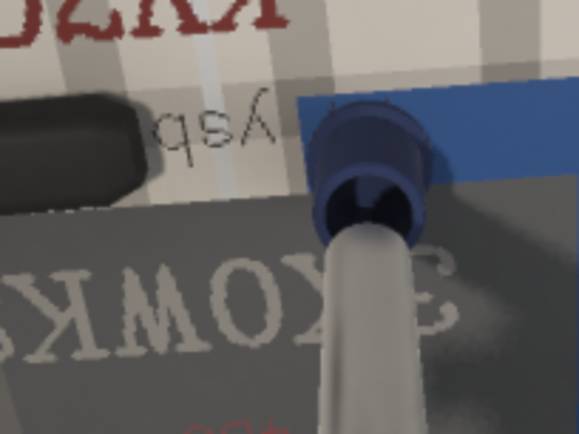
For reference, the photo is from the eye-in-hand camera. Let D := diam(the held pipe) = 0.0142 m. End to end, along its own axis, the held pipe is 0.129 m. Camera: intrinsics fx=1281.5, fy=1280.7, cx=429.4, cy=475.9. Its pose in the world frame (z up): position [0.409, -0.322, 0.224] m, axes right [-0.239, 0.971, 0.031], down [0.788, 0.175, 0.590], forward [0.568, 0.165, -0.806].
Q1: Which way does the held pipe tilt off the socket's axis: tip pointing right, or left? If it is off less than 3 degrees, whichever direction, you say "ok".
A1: ok
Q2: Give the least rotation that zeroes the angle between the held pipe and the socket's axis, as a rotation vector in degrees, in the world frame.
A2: [1, 2, 0]
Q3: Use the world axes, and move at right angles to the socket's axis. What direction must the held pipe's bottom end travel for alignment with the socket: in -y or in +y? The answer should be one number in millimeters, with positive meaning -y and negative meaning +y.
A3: 0.8
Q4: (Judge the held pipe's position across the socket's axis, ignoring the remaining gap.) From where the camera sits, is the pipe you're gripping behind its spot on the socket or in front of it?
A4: Behind
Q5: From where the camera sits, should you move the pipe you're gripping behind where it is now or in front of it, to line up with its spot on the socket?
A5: In front
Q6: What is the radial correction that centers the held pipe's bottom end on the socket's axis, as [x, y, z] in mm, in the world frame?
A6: [-4.1, -0.8, 0.0]
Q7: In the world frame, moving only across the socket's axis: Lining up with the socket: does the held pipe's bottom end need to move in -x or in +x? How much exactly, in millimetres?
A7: 4.1 mm -x
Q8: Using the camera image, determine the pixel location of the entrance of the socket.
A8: [368, 216]
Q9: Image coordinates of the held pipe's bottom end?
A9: [368, 263]
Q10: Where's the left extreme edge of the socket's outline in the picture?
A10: [324, 215]
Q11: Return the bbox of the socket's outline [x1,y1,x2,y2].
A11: [324, 175, 412, 256]
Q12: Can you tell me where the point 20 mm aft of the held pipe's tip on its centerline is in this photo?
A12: [369, 319]
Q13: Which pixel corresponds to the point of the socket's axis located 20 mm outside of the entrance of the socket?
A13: [368, 271]
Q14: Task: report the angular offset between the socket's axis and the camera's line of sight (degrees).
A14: 25
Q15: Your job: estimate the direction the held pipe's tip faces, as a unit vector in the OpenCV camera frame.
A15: [-0.05, -0.56, 0.82]
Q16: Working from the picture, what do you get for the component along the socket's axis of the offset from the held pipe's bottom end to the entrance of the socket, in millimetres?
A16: 9.0
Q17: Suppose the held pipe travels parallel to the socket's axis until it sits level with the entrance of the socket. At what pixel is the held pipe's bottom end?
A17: [368, 239]
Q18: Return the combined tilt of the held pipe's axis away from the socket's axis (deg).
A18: 2
